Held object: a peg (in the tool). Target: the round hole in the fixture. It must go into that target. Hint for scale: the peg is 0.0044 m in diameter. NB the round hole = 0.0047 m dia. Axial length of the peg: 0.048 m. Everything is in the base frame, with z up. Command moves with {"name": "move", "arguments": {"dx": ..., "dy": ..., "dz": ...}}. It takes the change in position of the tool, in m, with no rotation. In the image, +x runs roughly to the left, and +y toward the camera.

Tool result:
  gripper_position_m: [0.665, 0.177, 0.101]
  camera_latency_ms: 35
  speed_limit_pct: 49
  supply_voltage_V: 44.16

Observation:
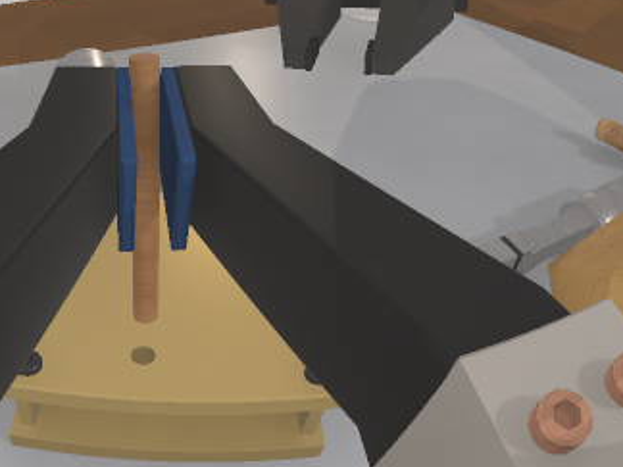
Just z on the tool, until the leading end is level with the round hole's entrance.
{"name": "move", "arguments": {"dx": 0.000, "dy": 0.000, "dz": -0.012}}
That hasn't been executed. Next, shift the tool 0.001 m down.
{"name": "move", "arguments": {"dx": 0.000, "dy": 0.000, "dz": -0.001}}
